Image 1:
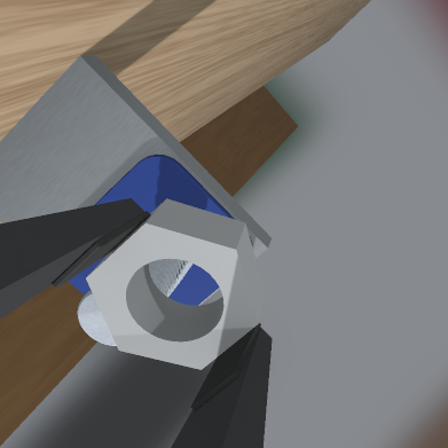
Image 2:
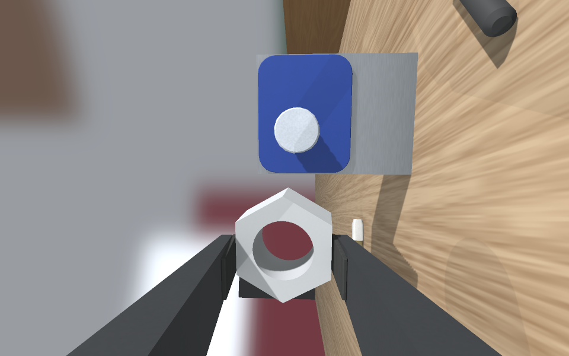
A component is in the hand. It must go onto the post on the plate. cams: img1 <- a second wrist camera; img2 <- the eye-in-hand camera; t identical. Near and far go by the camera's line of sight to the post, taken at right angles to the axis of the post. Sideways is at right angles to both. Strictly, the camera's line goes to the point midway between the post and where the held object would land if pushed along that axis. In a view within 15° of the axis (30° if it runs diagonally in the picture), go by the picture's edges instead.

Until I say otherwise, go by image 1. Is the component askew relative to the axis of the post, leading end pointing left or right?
left

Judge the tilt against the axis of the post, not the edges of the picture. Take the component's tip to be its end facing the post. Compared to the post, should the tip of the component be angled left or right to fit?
Right.

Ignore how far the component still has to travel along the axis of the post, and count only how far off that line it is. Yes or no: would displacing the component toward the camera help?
No

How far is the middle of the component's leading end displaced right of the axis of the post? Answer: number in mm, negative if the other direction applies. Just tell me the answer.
+8.1

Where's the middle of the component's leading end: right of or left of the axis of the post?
right
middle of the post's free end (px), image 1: x=110, y=318
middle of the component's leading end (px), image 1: x=191, y=269
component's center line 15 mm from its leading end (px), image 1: x=177, y=297
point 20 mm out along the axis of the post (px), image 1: x=78, y=354
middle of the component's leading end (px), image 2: x=288, y=234
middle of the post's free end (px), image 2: x=296, y=130
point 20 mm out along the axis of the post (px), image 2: x=295, y=130
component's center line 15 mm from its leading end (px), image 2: x=283, y=248
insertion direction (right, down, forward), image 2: [0.05, -0.14, 0.99]
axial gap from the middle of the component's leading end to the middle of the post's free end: 19.3 mm
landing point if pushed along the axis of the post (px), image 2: x=290, y=221
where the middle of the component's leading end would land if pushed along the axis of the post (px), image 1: x=210, y=243

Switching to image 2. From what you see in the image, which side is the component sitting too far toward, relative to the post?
The left
